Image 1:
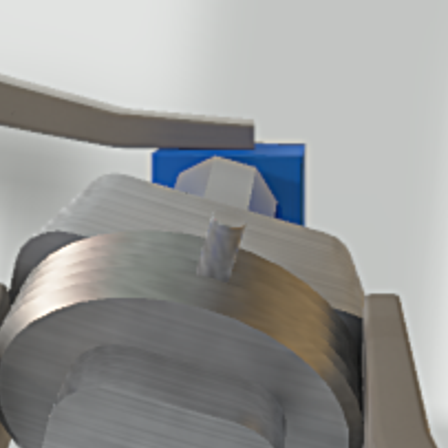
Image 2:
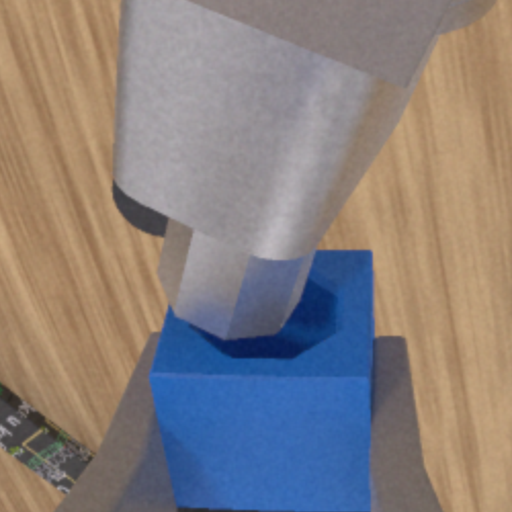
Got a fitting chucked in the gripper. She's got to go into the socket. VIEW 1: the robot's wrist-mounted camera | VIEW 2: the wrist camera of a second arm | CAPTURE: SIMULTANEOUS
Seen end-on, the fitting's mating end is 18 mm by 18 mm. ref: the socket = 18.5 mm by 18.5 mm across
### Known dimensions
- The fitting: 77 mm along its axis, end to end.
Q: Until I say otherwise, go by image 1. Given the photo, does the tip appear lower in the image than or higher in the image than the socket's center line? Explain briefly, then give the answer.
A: Tip at (223, 203), socket at (226, 229)
Gap along the axis ≈ 2.9 mm
Pushed straight in, it lands at (224, 201)
Its miss has a component of 28.4 px toward the top of the picture
Scale that way ≈ 5.38 px/mm
Offset = 28.4 / 5.38 = 5.3 mm
=> Higher
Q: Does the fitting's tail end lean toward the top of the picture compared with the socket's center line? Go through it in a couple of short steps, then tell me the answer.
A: Tip at (223, 203)
50 mm back along its center line: (187, 351)
If it were straight, that would be at (189, 251)
The difference has a component of 104.2 px toward the bottom of the picture
At about 7.0 px/mm, that's 104.2 / 7.0 = 14.9 mm
Its tail end leans asin(14.9 / 50) = 17° that way, so its tip points toward the top of the picture
=> No
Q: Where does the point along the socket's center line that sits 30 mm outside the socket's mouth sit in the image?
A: (209, 259)
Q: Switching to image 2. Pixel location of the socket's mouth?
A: (268, 308)
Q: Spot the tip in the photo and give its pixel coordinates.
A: (227, 292)
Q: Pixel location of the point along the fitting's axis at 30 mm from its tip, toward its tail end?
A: (280, 105)
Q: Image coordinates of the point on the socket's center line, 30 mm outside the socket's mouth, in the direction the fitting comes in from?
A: (251, 113)
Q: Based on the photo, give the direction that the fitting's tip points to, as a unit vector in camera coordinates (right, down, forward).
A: [-0.30, 0.86, 0.41]
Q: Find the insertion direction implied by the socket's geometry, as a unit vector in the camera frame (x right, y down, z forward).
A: [0.00, 0.91, 0.42]
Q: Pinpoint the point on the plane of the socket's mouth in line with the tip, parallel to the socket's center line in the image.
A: (229, 308)
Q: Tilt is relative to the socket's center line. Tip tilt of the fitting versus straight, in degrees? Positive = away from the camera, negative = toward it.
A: +4°
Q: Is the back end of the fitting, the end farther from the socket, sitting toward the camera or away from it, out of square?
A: Toward the camera
